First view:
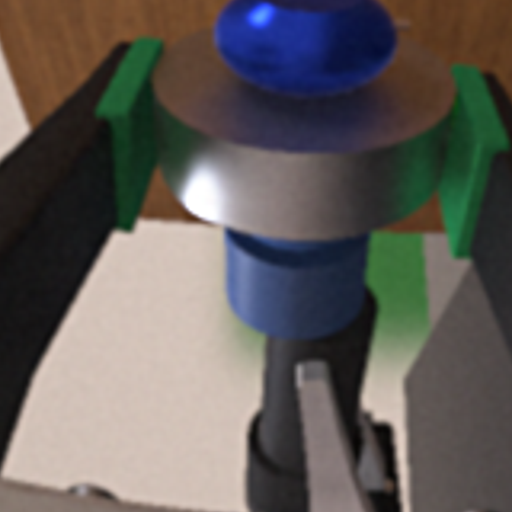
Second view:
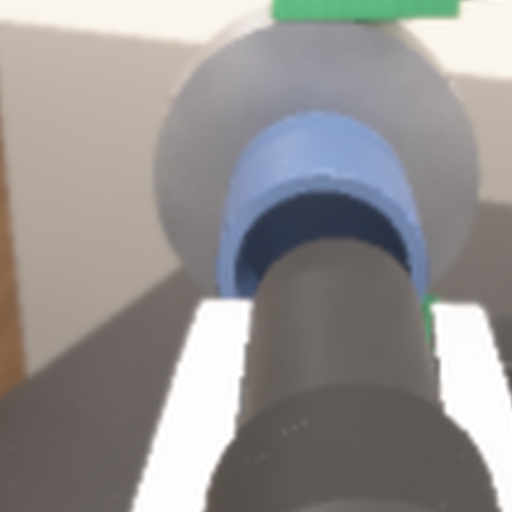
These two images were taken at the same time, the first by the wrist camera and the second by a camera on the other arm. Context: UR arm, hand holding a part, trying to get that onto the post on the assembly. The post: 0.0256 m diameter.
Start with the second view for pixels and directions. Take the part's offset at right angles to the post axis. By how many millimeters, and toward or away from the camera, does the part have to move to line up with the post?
6.7 mm away from the camera.

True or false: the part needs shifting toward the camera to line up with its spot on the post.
False

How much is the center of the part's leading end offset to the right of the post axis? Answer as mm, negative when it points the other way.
-1.7

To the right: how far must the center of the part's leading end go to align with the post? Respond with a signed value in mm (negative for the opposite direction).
1.7

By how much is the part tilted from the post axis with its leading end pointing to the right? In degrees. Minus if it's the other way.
0

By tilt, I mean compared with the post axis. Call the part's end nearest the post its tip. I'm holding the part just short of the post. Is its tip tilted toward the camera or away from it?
Away from the camera.

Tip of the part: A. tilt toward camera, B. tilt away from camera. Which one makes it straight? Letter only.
A

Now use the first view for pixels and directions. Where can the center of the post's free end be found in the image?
(323, 303)

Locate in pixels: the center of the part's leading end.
(295, 291)

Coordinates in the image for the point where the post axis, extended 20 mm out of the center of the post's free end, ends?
(331, 237)

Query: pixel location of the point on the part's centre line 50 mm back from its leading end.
(303, 103)

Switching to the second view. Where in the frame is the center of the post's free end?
(336, 319)

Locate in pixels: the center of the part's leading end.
(322, 275)

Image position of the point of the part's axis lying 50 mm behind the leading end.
(316, 165)

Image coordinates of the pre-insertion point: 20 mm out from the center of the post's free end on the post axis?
(333, 270)

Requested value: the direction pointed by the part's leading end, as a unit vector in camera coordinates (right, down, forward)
[0.05, 0.46, -0.89]

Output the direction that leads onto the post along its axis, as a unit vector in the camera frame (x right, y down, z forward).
[0.05, 0.42, -0.91]

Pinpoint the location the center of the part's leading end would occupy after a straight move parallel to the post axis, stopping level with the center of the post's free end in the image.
(322, 278)

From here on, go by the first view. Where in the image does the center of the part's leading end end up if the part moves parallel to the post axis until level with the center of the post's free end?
(294, 295)

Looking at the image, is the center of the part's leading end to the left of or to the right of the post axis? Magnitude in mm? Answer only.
Left, 6.7 mm

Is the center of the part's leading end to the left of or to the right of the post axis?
Left

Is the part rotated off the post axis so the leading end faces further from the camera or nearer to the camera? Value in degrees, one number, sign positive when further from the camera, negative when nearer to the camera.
0
